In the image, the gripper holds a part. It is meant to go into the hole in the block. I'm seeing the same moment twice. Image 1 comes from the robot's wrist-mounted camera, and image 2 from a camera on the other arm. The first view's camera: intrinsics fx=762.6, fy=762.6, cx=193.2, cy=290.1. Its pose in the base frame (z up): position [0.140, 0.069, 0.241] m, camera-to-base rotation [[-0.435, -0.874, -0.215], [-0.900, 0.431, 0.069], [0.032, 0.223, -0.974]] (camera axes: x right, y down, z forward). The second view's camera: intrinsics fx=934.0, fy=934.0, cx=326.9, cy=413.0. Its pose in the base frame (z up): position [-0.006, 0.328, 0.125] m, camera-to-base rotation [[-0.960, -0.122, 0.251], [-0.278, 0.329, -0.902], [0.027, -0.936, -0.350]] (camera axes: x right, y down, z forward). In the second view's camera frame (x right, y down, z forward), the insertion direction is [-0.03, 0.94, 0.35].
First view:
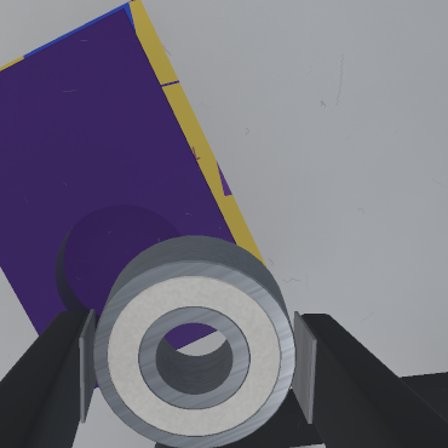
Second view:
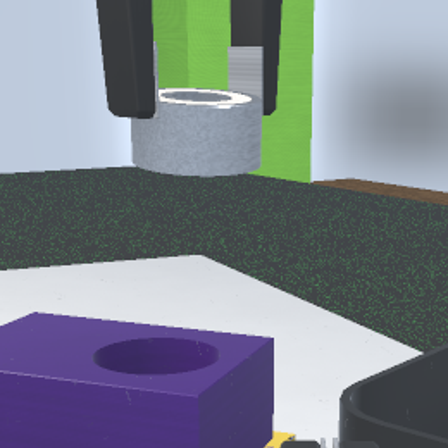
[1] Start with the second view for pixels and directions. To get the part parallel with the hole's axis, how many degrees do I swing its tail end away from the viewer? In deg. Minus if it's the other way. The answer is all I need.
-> 6
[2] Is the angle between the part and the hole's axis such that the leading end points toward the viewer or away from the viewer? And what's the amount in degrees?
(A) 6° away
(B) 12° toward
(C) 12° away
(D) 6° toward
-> A
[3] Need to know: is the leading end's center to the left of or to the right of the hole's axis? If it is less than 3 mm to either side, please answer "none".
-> right
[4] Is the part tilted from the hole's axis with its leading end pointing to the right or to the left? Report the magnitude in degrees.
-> 1° left
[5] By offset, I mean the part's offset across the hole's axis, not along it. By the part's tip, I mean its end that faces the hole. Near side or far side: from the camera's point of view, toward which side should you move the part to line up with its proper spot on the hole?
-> Near side
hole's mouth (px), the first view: (124, 273)
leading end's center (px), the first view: (195, 323)
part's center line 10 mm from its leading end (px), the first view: (194, 342)
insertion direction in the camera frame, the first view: [-0.03, -0.22, 0.97]
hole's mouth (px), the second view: (157, 355)
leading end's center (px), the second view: (196, 162)
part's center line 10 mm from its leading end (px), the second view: (196, 125)
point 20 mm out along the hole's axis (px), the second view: (154, 285)
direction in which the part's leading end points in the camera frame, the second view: [-0.06, 0.90, 0.44]
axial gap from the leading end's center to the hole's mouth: 52.1 mm
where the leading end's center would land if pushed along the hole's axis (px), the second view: (200, 343)
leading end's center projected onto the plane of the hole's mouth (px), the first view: (188, 270)
